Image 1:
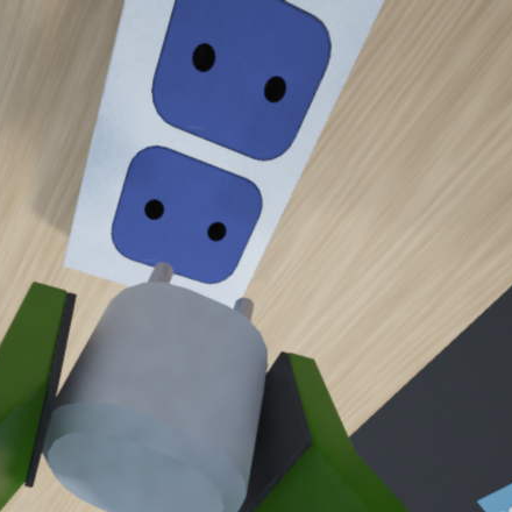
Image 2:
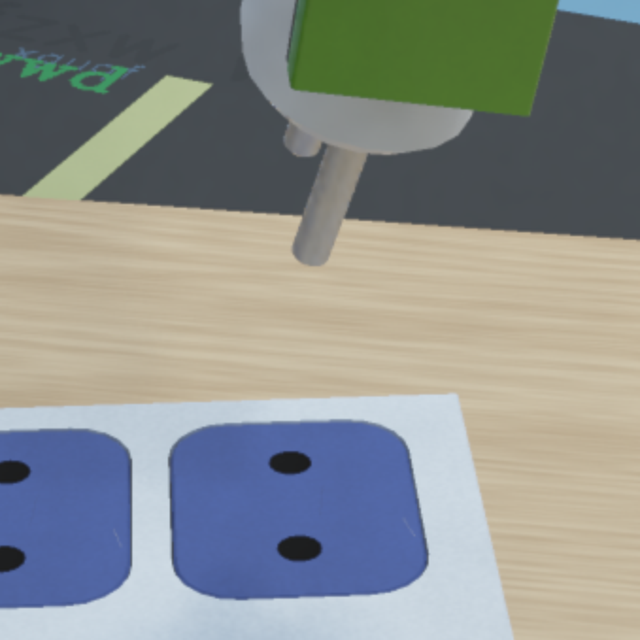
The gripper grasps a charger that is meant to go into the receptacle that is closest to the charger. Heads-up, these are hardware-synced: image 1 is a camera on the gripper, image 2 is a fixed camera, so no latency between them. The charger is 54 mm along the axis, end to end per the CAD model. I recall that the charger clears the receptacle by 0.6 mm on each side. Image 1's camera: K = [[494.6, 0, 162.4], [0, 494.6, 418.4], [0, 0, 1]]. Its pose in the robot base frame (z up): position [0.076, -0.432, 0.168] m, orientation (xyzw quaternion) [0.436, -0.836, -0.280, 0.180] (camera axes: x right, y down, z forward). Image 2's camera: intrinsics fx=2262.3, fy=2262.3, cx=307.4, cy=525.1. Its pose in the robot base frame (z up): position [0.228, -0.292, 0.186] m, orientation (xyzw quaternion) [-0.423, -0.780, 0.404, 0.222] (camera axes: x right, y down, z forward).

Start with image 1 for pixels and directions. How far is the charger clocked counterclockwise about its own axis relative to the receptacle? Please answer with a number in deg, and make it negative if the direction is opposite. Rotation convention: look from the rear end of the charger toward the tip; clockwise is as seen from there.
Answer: 1
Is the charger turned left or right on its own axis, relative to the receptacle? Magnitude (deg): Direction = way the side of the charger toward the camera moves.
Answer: left, 1°
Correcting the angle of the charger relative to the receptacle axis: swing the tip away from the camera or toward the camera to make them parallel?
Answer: away
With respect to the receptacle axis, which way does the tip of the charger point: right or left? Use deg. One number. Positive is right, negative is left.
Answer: 20
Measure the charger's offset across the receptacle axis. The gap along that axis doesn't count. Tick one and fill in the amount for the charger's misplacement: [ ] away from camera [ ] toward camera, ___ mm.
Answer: Away from camera, 1.2 mm
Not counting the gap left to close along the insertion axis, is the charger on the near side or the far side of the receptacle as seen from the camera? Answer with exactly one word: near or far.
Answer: far
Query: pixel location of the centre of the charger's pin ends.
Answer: [204, 287]
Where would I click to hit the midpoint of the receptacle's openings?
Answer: [186, 220]
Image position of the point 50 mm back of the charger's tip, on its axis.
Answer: [141, 467]
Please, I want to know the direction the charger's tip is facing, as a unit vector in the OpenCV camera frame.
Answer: [0.25, -0.72, 0.65]
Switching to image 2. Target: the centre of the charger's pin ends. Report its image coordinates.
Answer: [304, 200]
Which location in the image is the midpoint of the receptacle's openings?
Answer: [294, 504]
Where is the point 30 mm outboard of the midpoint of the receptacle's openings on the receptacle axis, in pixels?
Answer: [295, 295]
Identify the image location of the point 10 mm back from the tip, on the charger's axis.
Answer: [328, 133]
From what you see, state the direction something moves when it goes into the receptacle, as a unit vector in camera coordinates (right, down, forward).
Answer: [0.00, 0.82, 0.58]
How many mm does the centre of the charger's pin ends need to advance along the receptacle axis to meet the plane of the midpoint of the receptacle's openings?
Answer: 42.2 mm
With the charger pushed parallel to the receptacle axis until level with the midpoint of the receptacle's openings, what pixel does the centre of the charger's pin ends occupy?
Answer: [303, 501]
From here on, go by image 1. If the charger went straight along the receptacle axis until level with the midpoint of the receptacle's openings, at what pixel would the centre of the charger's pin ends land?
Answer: [186, 225]
